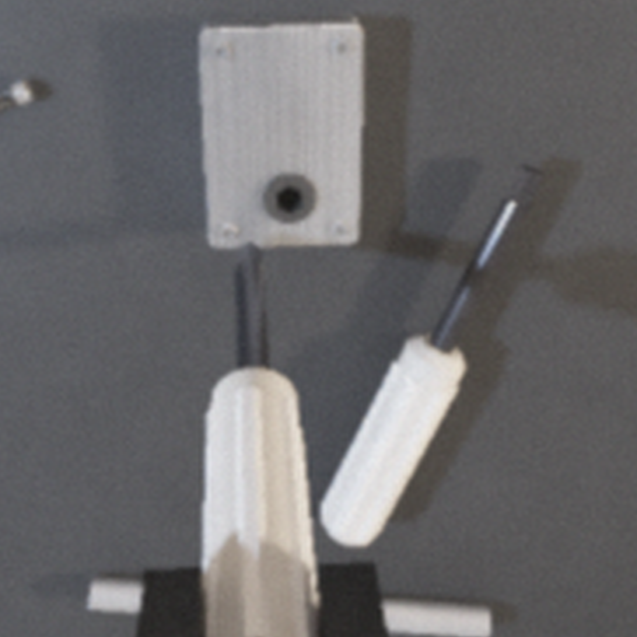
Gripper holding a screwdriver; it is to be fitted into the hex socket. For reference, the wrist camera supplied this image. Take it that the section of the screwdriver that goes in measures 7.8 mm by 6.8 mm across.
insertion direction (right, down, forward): [-0.01, -0.41, 0.91]
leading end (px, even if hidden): (249, 252)
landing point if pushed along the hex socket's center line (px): (248, 244)
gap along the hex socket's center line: 5.0 mm
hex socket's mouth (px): (289, 199)
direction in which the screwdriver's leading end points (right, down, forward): [-0.01, -0.50, 0.87]
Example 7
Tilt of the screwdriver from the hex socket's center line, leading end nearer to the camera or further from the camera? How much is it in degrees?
6° nearer
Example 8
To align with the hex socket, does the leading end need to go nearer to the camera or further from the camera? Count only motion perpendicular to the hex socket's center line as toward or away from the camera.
nearer
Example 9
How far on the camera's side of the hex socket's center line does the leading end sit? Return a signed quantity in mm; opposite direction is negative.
-12.5
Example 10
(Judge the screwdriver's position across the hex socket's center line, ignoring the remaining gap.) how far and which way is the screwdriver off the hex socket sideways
12.2 mm left
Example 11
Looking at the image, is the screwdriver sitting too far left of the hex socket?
Yes
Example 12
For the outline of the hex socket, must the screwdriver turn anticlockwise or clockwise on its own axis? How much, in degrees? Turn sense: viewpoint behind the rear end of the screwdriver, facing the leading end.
Hard to tell from this view: somewhere between 13° clockwise and 18° anticlockwise. I'd look again from closer, or from another side.
